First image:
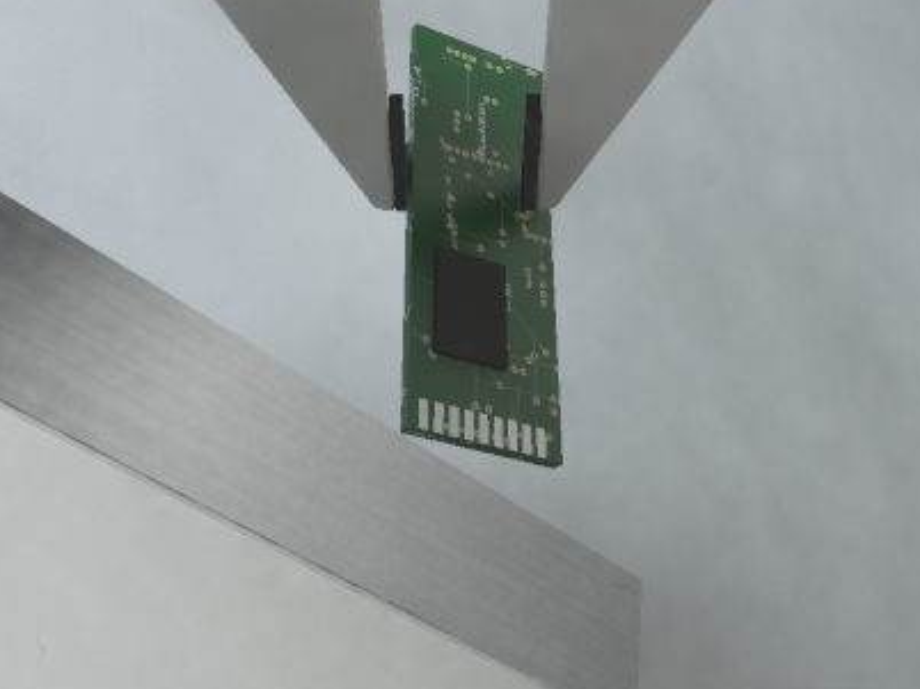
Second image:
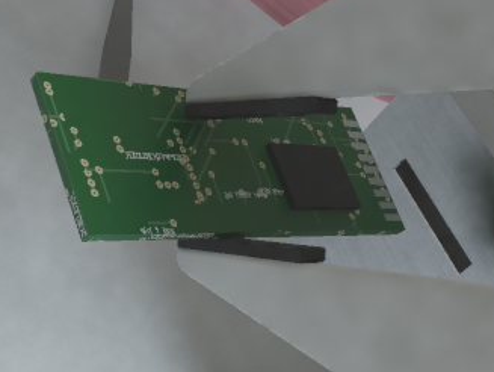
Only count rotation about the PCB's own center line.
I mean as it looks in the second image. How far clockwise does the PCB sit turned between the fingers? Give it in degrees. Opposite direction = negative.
-32
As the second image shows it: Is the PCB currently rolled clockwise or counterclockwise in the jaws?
Counterclockwise
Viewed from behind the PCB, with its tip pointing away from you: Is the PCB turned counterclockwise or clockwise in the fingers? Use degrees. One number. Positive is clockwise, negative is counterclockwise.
-32
